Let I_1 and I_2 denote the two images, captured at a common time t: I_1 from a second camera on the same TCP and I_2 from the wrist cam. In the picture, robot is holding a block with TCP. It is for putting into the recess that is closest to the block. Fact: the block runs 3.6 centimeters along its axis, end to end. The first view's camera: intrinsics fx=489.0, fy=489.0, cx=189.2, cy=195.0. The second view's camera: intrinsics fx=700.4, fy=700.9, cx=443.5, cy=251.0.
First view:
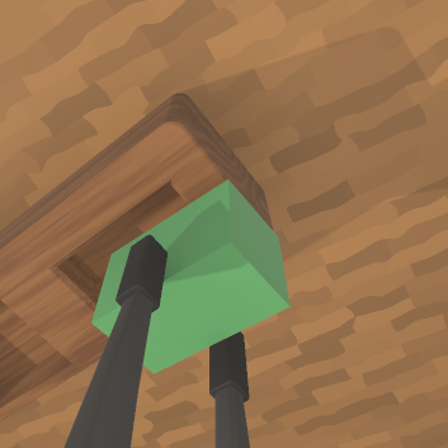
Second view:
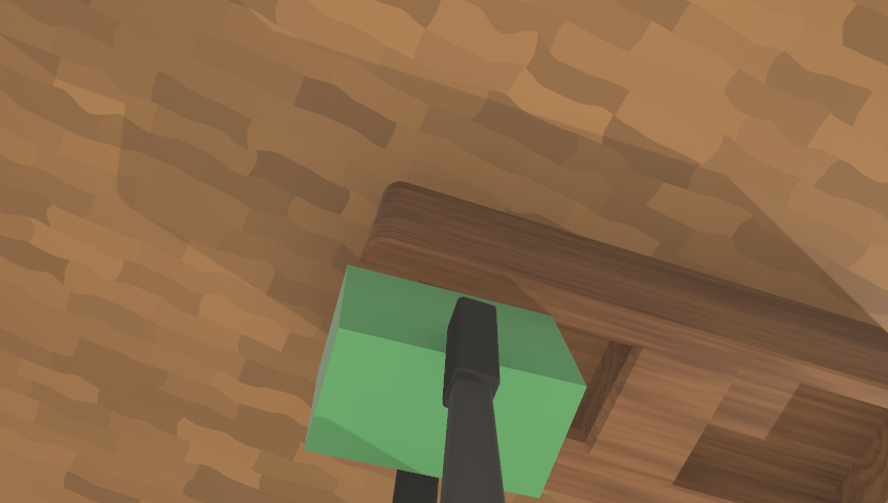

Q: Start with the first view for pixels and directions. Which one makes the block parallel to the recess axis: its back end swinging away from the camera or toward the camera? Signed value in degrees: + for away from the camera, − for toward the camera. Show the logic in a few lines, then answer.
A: If it were straight, the block would be seen about 31° from end-on
It's seen about 39° from end-on
Its back end leans 39 - 31 = 8° away from the camera, so its leading end points toward the camera
Answer: -8
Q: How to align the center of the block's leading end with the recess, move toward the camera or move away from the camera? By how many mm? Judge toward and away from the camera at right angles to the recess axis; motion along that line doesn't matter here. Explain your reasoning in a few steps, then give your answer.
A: The first view: leading end at [193, 245], recess at [140, 261]
The second view: leading end at [435, 342], recess at [508, 372]
Let g be the gap along the axis, d the offset away from the first view's camera, and s the offset to the right in the first view
s ≈ 19.6 mm
In the first view it looks -10.2 mm out along the axis: 0.55 g + 0.83 d - 0.07 s = -10.2
In the second view it looks -9.0 mm out along the axis: 0.57 g - 0.28 d - 0.77 s = -9.0
Solving: g = 4.1 mm, d = -13.4 mm
Answer: away, 13.4 mm
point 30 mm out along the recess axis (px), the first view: [128, 307]
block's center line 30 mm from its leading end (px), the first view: [189, 302]
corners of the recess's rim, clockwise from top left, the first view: [55, 269], [170, 186], [227, 252], [113, 325]
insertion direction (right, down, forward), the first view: [0.04, -0.42, 0.91]
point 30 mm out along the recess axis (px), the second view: [513, 442]
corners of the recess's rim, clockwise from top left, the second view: [423, 288], [634, 350], [585, 447], [388, 392]
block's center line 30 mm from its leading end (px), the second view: [443, 404]
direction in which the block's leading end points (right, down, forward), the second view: [-0.07, -0.35, 0.93]
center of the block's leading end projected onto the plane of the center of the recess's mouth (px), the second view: [436, 334]
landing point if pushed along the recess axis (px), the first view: [193, 240]
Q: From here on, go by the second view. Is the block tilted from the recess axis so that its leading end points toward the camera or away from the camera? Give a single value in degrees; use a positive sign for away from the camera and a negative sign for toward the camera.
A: 4
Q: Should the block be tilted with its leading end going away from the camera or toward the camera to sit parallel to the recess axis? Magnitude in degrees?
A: toward, 4°
